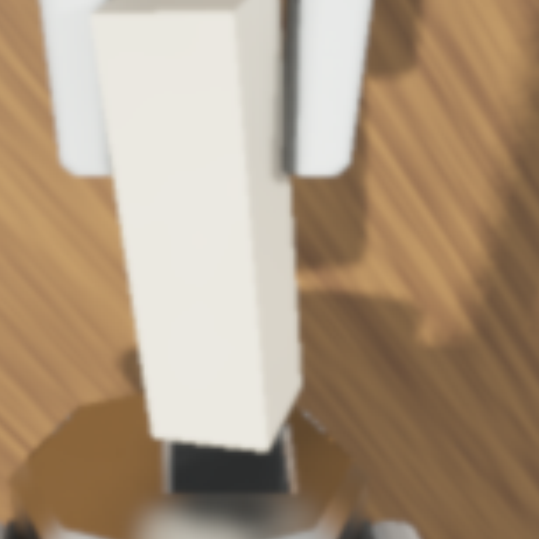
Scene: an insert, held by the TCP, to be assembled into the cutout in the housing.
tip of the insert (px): [228, 410]
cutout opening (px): [228, 457]
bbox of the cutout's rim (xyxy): [167, 427, 291, 490]
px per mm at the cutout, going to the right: 6.8
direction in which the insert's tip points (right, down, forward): [0.11, 0.79, 0.61]
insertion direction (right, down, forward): [0.00, 0.83, 0.56]
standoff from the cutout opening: 8.0 mm
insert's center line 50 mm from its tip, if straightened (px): [236, 42]
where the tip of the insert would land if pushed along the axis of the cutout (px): [227, 458]
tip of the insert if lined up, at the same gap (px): [229, 410]
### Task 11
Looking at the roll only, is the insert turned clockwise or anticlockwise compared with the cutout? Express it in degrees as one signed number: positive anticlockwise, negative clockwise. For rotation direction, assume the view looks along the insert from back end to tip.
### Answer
-20
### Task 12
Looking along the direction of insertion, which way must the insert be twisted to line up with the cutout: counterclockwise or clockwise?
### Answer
counterclockwise
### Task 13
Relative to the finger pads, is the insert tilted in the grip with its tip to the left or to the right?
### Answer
right
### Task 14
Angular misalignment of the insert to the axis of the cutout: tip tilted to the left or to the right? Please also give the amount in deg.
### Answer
right, 6°
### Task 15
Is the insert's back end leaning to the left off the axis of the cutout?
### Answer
yes
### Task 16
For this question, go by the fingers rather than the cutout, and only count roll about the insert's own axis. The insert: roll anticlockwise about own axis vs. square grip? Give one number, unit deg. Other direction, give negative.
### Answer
-20
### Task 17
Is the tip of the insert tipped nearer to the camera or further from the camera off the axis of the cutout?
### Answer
further
